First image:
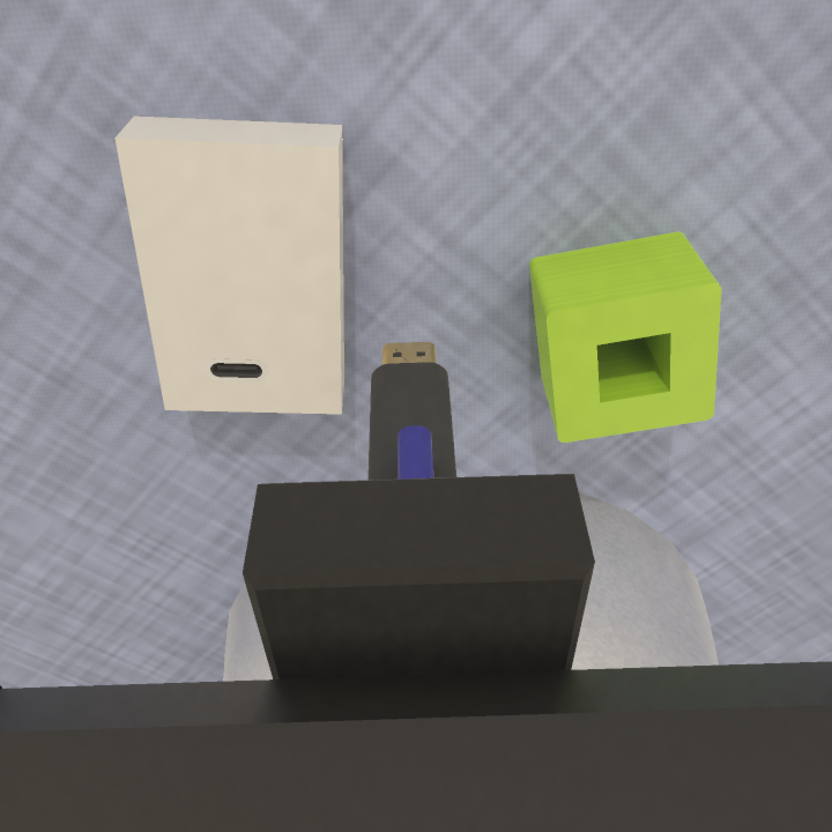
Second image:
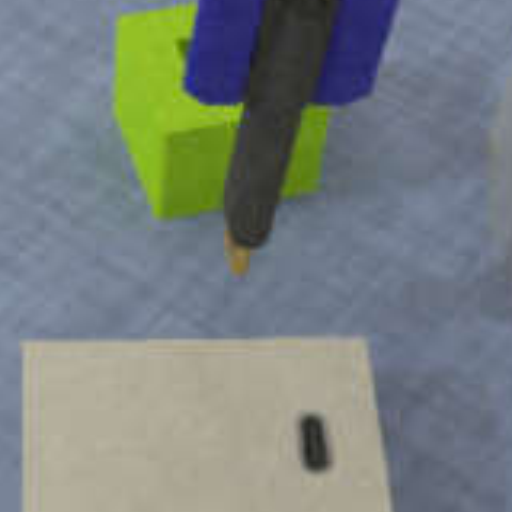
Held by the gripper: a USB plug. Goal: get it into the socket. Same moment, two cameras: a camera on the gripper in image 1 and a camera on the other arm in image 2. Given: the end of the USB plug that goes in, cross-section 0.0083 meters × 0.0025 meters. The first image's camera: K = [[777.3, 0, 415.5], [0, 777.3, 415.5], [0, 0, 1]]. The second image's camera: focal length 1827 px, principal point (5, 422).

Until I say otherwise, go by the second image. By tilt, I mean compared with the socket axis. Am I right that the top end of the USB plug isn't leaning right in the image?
No

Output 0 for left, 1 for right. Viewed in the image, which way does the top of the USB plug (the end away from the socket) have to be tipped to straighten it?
0

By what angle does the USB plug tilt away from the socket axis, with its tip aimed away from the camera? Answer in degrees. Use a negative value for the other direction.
-1

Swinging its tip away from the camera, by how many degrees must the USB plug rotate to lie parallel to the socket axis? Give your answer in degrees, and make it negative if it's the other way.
1

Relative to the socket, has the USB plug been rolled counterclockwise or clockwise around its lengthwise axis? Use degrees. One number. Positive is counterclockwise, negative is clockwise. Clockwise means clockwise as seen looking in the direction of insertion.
4

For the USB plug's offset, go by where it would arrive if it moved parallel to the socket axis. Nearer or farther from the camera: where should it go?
nearer
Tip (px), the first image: (408, 347)
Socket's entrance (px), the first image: (236, 370)
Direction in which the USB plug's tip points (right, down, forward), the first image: [-0.02, -0.68, 0.74]
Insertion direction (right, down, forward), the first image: [-0.03, -0.61, 0.79]
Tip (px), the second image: (235, 254)
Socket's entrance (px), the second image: (314, 442)
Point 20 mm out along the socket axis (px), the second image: (333, 345)
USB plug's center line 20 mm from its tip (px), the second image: (261, 151)
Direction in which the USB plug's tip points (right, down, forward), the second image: [-0.07, 0.60, 0.80]
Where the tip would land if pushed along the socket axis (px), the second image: (232, 277)
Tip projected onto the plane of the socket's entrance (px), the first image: (408, 331)

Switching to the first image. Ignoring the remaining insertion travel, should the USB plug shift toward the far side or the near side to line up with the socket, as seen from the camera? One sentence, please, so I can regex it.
It should shift toward the far side.

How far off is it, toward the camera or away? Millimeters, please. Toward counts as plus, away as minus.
+12.3 mm

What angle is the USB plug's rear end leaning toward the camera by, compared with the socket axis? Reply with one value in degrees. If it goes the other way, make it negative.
-5

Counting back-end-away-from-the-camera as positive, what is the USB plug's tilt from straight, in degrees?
5 degrees
